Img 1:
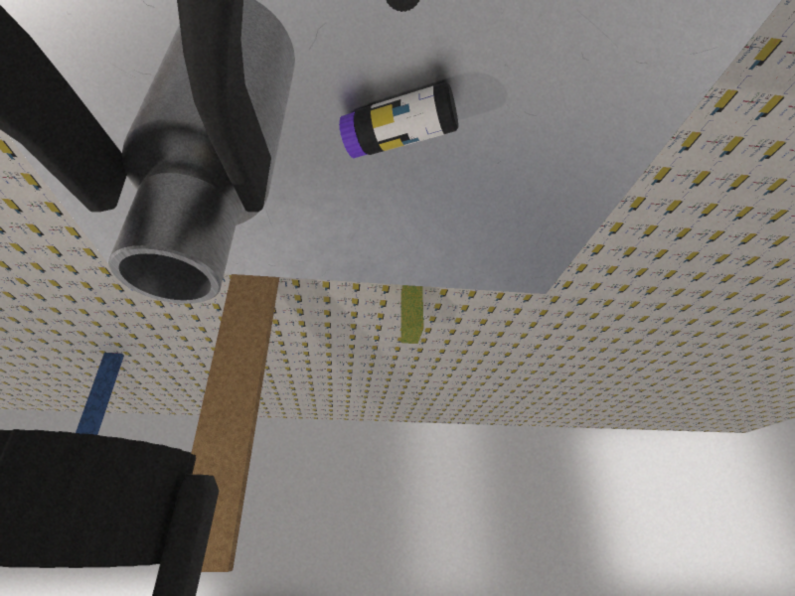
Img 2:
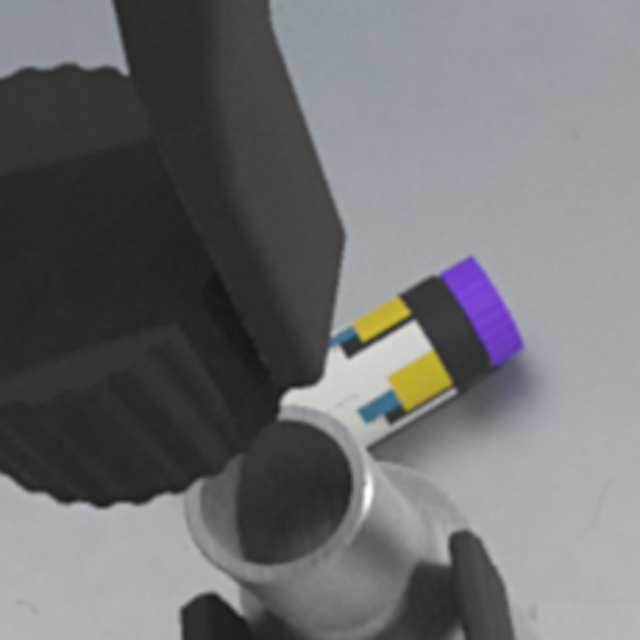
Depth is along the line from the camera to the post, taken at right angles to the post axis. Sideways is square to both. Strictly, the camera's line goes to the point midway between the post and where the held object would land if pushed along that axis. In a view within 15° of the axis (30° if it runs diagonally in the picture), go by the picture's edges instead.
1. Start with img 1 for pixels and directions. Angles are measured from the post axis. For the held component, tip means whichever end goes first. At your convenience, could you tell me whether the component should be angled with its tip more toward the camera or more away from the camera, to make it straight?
Away
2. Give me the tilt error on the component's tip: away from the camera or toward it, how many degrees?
Toward the camera, 4°
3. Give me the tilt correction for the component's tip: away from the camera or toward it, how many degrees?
Away from the camera, 4°
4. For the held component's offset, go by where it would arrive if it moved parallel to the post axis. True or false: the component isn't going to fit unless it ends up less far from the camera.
False
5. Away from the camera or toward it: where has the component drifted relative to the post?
Toward it
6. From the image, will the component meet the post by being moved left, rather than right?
No
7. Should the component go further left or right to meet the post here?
right
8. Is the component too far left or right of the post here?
left
